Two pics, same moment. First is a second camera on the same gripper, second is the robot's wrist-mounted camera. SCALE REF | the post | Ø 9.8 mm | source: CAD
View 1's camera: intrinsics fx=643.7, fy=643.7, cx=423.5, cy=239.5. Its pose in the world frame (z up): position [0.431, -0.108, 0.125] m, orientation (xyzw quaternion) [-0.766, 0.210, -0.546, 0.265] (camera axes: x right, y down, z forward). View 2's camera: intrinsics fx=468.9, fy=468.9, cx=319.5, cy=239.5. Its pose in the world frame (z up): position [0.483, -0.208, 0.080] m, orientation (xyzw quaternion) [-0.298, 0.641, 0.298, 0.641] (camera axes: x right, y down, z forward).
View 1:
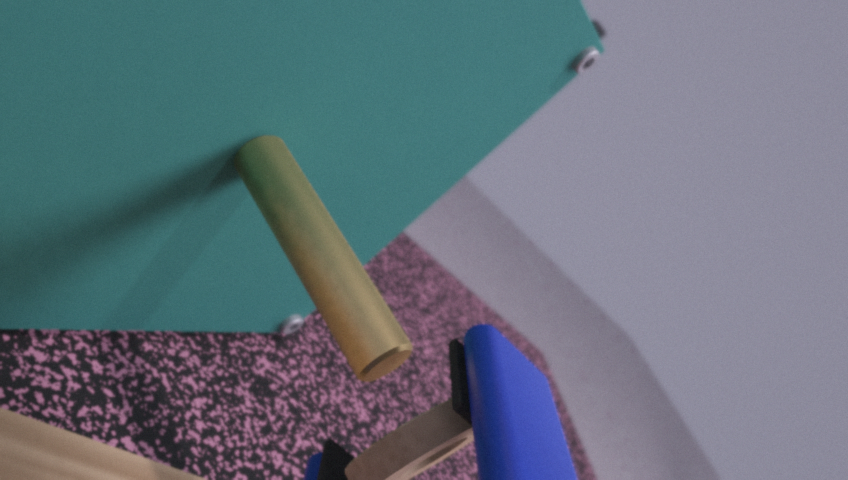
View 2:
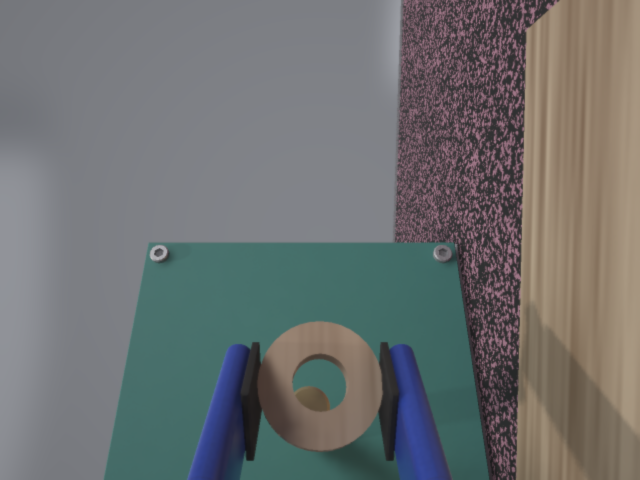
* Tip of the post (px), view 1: (387, 366)
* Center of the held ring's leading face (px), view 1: (418, 428)
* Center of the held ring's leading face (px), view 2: (319, 386)
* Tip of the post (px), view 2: (308, 407)
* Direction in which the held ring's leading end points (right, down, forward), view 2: [-0.06, 0.47, 0.88]
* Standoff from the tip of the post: 9.9 mm
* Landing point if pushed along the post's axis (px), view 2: (319, 394)
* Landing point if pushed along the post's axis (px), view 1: (386, 374)

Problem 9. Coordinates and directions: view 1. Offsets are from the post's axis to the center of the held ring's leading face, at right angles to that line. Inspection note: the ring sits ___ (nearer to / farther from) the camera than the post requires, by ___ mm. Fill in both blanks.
Farther from, 3.7 mm

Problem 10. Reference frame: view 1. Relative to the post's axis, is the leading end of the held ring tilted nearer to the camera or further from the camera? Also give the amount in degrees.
Nearer, 2 deg

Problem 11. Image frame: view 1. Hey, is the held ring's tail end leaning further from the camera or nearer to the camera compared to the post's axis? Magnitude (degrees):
Further, 2 deg

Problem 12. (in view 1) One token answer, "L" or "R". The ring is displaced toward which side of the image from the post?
L

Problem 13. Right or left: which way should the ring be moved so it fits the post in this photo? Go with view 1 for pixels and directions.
right

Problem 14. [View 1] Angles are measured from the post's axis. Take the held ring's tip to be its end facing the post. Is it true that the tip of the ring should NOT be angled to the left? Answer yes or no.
no

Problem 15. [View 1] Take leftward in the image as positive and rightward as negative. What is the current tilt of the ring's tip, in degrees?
-3°
